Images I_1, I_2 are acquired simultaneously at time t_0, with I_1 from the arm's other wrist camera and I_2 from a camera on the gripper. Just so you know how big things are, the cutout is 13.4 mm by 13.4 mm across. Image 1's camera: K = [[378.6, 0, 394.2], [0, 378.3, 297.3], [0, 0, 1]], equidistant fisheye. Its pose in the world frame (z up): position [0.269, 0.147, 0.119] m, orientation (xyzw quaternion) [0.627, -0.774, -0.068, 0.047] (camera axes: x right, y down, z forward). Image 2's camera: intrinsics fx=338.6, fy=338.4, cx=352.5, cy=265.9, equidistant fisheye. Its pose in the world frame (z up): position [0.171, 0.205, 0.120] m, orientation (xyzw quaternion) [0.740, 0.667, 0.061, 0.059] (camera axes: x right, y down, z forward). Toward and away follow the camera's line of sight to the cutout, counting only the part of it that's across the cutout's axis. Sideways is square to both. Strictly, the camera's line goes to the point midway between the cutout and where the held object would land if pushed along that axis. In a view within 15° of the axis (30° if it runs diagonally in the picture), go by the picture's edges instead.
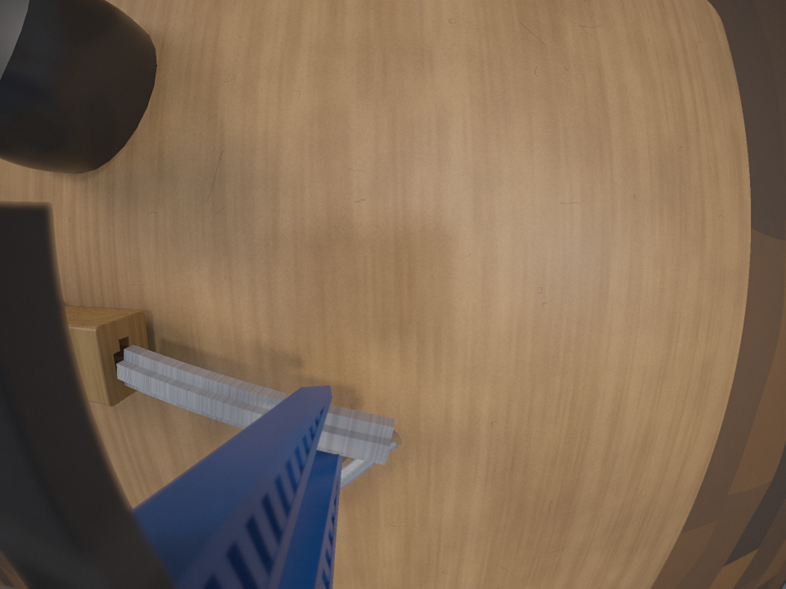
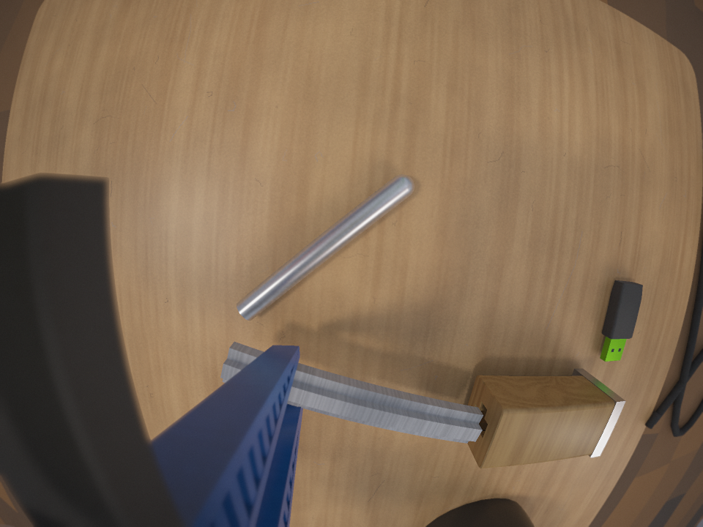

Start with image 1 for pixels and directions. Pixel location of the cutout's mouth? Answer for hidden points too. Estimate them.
(127, 357)
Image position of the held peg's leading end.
(129, 364)
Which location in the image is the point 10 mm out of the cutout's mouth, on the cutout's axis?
(148, 359)
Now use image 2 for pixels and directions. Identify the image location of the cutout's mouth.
(478, 420)
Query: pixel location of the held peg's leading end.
(472, 425)
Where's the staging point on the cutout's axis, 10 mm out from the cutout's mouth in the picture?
(454, 420)
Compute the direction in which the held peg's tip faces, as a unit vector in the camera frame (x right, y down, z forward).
[0.95, 0.31, 0.08]
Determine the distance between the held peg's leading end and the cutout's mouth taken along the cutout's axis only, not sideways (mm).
4.4 mm
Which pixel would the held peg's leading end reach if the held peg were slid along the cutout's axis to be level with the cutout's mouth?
(483, 425)
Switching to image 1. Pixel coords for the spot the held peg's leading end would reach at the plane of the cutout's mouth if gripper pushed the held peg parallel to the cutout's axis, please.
(119, 363)
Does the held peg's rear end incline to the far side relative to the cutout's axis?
yes
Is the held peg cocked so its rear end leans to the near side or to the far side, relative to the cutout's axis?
far side
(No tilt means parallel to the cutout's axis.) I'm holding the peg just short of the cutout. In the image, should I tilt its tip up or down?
Down
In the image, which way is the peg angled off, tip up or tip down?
Tip up
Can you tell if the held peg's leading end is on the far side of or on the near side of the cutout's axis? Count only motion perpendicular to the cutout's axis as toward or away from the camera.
near side
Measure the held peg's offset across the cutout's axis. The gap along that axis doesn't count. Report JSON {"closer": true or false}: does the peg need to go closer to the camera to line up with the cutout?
{"closer": false}
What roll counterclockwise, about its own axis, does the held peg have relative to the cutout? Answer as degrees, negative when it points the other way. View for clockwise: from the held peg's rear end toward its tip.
0
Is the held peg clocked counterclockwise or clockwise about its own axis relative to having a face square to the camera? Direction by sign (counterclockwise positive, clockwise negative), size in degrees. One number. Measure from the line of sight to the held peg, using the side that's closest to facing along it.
31
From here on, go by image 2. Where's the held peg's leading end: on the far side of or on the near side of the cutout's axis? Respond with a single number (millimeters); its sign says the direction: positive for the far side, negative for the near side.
-4.2
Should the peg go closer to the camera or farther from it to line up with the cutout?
Farther
